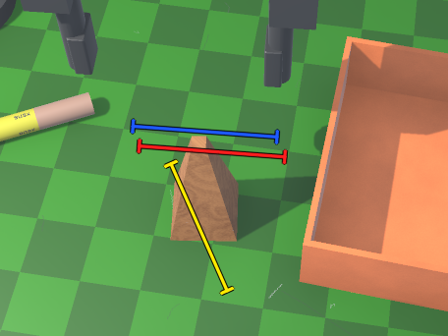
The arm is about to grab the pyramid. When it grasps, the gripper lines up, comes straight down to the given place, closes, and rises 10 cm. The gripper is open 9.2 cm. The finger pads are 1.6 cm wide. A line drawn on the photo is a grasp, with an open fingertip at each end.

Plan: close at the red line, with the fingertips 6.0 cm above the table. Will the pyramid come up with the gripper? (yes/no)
yes
